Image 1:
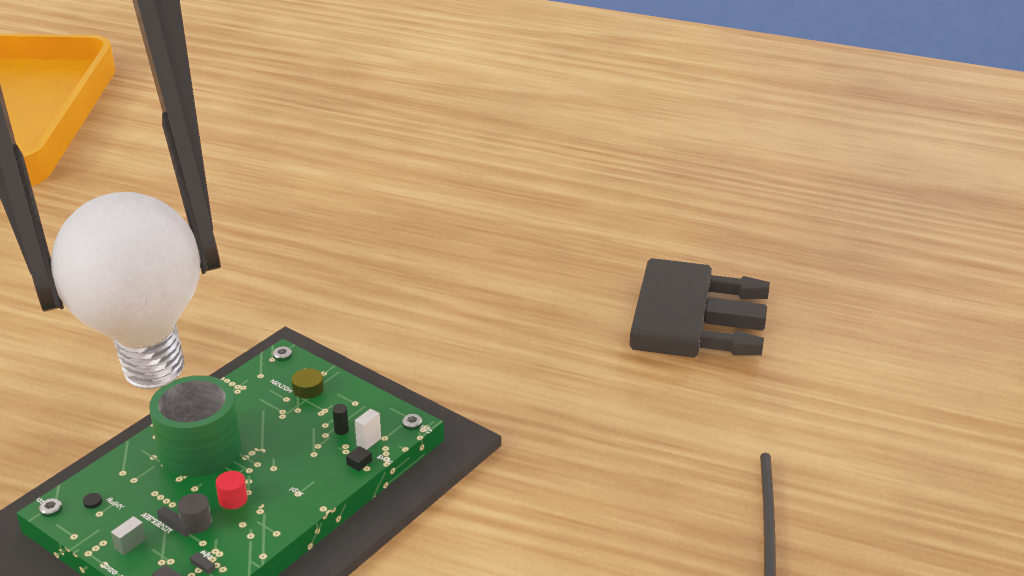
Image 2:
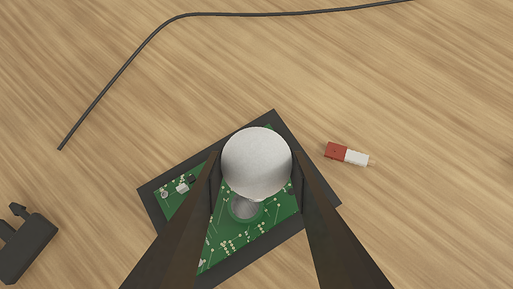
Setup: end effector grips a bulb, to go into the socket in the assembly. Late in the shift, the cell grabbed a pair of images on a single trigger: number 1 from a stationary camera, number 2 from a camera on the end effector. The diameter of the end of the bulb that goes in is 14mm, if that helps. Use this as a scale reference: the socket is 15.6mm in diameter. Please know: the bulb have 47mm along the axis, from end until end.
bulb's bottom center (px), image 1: (154, 367)
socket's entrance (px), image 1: (191, 401)
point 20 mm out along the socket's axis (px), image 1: (180, 332)
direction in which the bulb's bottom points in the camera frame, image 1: [0.00, 0.73, 0.69]
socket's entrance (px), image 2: (245, 204)
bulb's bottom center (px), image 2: (256, 189)
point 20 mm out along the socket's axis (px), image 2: (241, 197)
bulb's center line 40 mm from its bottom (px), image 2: (256, 153)
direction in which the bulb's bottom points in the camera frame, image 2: [0.00, 0.48, 0.88]
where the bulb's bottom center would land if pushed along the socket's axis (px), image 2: (258, 195)
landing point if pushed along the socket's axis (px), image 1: (164, 420)

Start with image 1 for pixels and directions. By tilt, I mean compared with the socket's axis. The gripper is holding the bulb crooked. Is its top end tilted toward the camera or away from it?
toward

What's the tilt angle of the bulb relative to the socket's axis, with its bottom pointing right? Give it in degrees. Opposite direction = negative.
3

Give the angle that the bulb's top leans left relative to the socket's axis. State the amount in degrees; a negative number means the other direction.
3

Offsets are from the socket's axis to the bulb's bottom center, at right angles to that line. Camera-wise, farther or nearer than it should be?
Nearer

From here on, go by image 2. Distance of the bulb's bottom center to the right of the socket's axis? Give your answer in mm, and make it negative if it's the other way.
7.3

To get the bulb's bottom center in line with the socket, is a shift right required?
no
